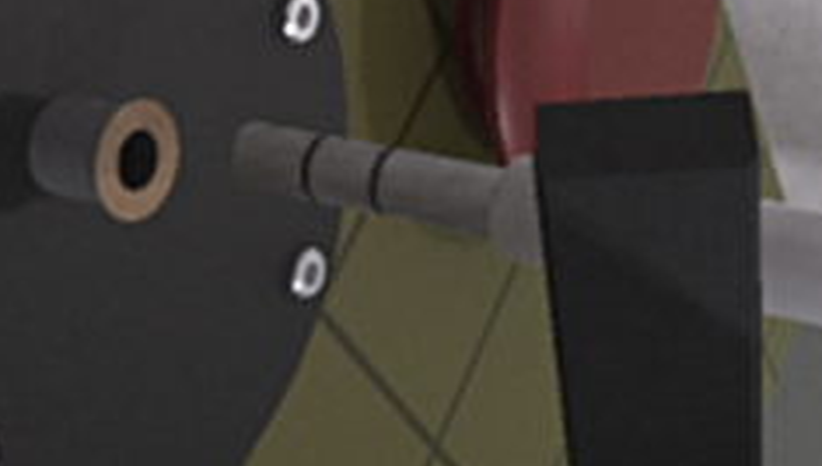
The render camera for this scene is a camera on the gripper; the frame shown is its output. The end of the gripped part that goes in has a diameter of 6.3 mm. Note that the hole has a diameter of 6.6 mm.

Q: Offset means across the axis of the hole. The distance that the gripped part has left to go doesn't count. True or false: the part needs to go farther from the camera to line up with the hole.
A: False

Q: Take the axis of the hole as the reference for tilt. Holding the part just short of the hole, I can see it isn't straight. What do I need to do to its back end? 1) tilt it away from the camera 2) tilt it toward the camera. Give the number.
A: 2

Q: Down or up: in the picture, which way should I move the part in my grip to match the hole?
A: down

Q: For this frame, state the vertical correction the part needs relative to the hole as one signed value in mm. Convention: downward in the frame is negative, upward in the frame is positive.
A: -2.8 mm
